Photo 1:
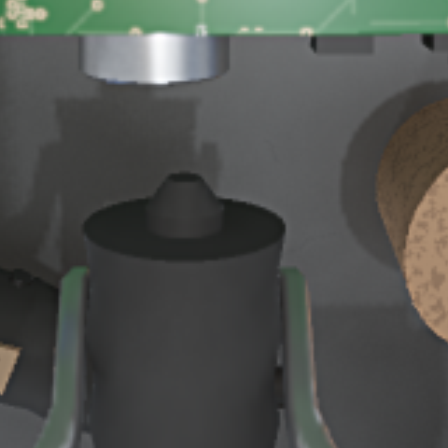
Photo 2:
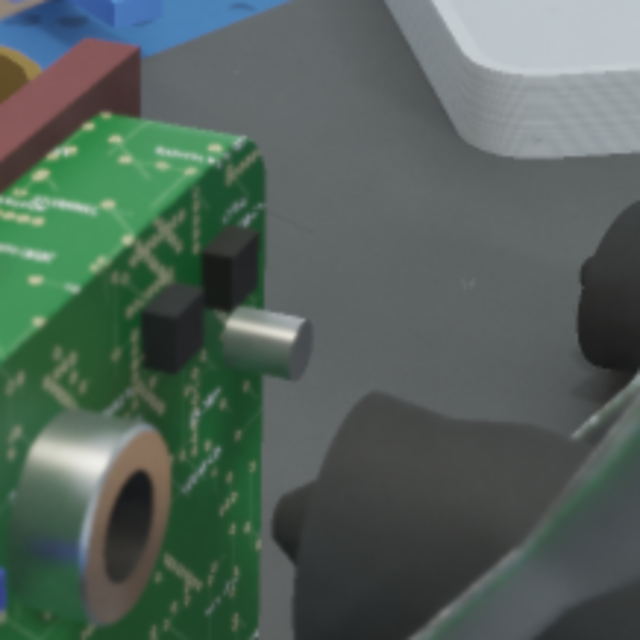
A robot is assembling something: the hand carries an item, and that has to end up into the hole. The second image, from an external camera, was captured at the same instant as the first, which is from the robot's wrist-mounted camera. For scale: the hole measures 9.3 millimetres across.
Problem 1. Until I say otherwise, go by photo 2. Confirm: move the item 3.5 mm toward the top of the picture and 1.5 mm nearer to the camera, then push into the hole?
Not yet. That move goes the wrong way. Shift the item 3.5 mm toward the bottom of the picture and 1.5 mm nearer to the camera. Then guide it straight in.
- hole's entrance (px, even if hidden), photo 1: [154, 71]
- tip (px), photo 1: [184, 177]
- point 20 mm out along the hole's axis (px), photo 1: [155, 246]
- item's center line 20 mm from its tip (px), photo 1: [184, 344]
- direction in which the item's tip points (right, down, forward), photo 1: [0.00, -1.00, -0.08]
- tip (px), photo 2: [280, 517]
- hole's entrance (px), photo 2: [129, 526]
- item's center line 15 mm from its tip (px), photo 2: [469, 562]
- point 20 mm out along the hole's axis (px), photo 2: [372, 587]
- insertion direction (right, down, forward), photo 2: [-0.85, -0.20, 0.49]
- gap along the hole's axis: 11.3 mm
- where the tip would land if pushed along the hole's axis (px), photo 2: [146, 484]
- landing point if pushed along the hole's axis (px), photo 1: [184, 74]
